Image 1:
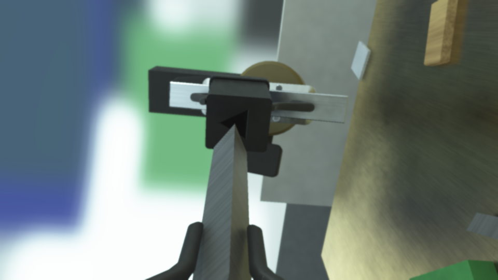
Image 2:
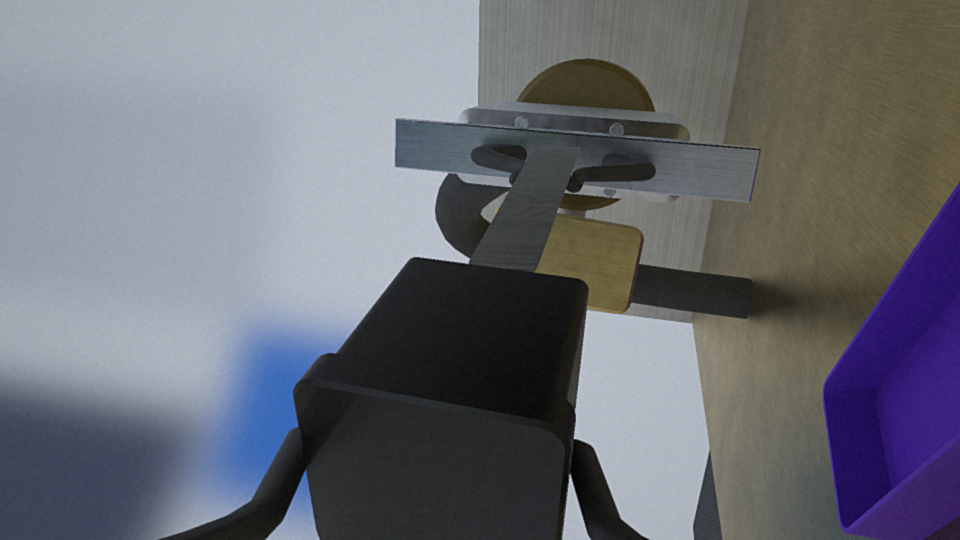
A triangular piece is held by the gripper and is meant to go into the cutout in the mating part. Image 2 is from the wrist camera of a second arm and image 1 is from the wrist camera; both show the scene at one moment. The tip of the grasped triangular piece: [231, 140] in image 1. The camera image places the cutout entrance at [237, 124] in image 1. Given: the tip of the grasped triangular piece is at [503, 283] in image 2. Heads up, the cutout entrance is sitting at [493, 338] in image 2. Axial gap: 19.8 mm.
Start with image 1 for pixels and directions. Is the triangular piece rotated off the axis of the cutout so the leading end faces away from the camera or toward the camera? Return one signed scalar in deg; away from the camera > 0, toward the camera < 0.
-1
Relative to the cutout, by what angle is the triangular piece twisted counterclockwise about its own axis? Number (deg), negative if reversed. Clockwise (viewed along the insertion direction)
25
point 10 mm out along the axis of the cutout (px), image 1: [237, 132]
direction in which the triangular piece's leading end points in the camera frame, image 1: [-0.03, -0.43, 0.90]
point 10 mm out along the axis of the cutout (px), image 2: [505, 309]
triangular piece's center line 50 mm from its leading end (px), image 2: [542, 194]
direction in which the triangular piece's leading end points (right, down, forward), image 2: [-0.25, 0.48, -0.84]
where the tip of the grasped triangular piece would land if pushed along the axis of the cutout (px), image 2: [479, 336]
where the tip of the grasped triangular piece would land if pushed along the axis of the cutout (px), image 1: [232, 124]
